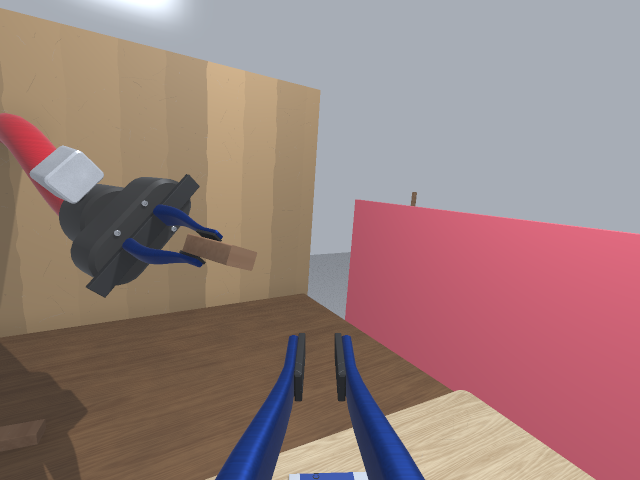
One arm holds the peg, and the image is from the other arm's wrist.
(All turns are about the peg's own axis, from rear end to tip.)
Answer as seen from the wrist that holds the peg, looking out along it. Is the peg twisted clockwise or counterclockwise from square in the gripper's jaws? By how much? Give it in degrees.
clockwise, 23.2°
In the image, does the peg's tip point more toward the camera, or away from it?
toward
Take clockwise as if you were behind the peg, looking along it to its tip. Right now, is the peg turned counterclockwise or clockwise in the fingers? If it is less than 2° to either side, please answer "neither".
clockwise
